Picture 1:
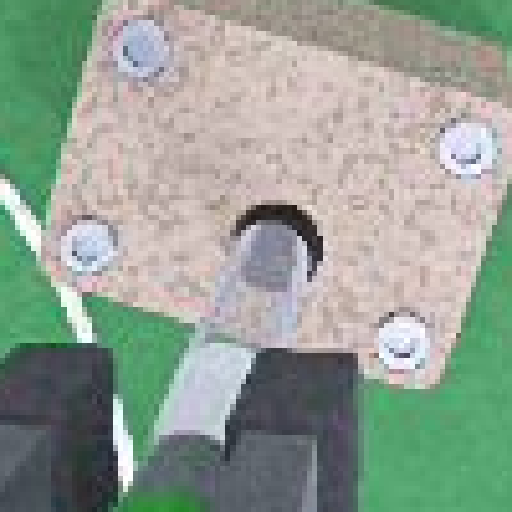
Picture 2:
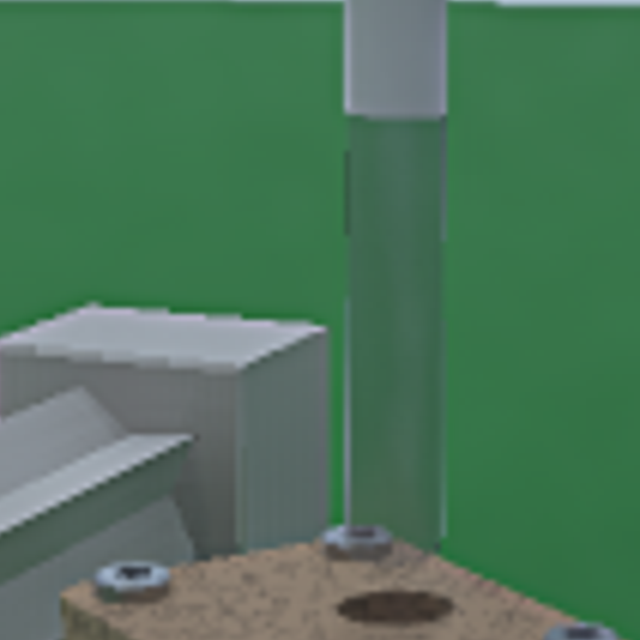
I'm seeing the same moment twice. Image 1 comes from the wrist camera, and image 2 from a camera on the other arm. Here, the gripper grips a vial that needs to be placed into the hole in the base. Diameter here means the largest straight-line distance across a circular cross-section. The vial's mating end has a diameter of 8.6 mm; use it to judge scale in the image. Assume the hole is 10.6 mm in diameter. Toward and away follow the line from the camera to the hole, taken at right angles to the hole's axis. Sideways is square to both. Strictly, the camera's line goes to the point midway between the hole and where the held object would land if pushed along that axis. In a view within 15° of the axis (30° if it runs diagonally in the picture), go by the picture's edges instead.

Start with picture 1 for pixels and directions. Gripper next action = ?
It's lined up and straight, so slide it straight in.
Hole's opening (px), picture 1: [275, 247]
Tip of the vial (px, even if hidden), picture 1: [270, 258]
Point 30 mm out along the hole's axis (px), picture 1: [244, 336]
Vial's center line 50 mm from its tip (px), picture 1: [207, 435]
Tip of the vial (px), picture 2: [393, 554]
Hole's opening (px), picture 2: [395, 607]
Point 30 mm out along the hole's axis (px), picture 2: [396, 281]
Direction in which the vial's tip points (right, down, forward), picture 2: [-0.04, 0.98, 0.21]
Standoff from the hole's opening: 5 mm
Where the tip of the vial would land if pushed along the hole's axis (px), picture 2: [393, 608]
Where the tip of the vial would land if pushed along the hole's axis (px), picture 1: [275, 244]
